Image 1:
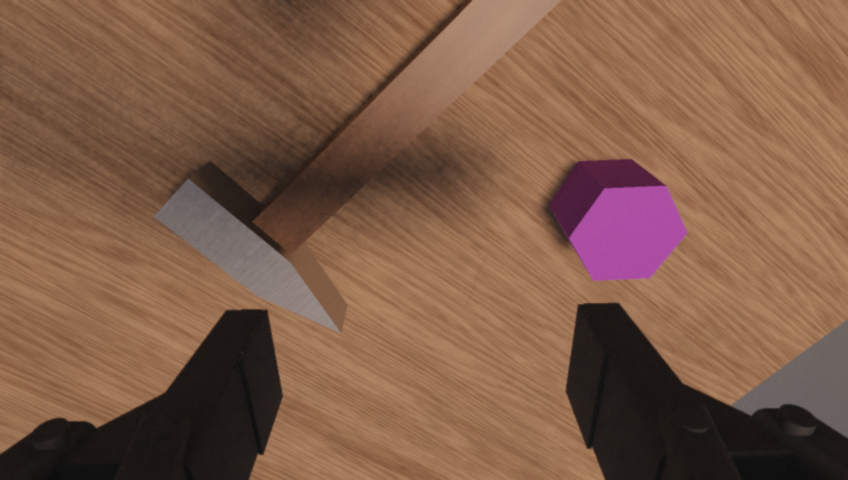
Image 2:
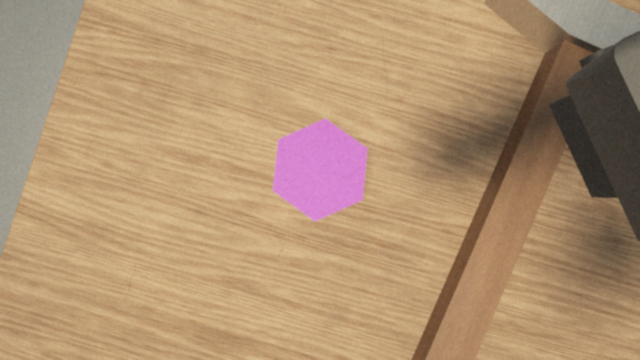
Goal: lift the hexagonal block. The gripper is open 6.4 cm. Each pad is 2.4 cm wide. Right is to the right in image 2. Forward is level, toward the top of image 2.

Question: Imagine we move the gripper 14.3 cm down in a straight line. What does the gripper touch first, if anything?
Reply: The hammer
